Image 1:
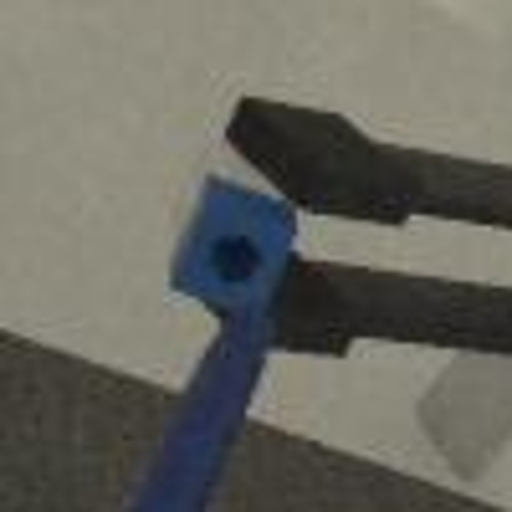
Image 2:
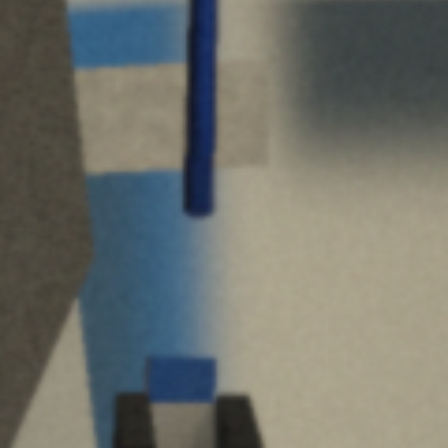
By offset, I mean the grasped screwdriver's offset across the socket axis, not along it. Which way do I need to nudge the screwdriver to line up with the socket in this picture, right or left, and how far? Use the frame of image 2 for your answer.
Left, 3.0 mm

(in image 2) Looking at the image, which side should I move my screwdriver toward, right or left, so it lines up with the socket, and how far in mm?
Left, 3.0 mm

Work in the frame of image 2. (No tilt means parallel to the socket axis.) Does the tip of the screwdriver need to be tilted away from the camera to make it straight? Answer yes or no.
yes

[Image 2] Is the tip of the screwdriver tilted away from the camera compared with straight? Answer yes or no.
no

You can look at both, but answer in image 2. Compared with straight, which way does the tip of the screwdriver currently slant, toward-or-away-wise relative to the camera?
Toward the camera
